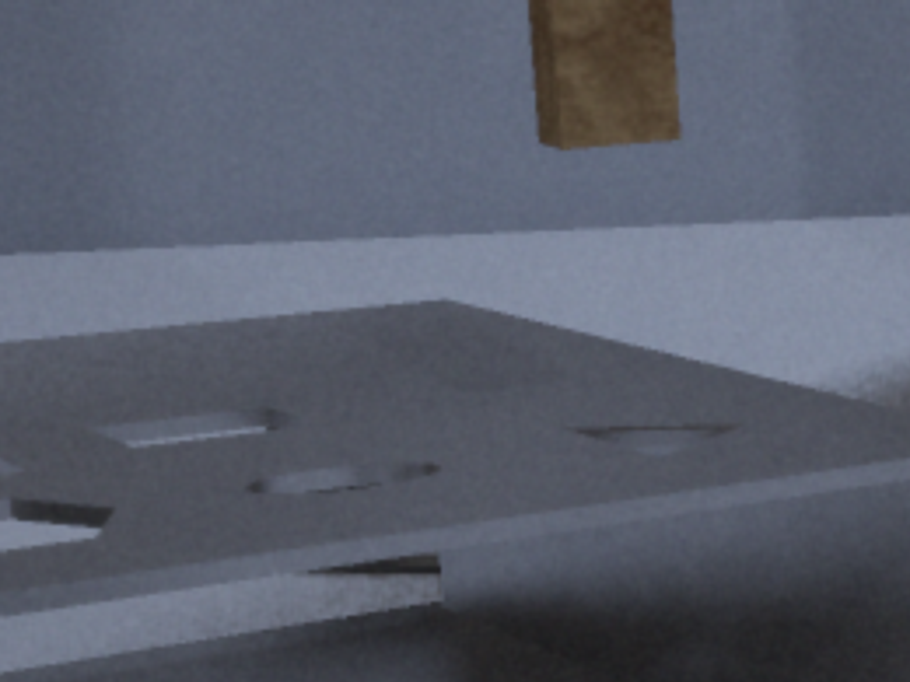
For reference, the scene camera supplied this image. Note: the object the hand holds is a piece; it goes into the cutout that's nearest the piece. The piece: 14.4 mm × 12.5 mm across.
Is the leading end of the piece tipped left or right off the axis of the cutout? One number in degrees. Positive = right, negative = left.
1.7
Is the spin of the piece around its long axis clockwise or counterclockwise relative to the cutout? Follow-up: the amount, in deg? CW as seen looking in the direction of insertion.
20.4° clockwise
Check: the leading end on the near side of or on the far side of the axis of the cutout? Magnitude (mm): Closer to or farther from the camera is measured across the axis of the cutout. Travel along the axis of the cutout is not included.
3 mm to the near side
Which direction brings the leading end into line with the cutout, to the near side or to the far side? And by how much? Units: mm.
3 mm to the far side
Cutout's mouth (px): (657, 436)
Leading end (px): (594, 144)
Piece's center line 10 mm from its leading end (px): (586, 34)
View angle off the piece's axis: 87.1°
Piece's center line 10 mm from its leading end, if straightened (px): (589, 34)
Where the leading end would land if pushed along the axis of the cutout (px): (606, 442)
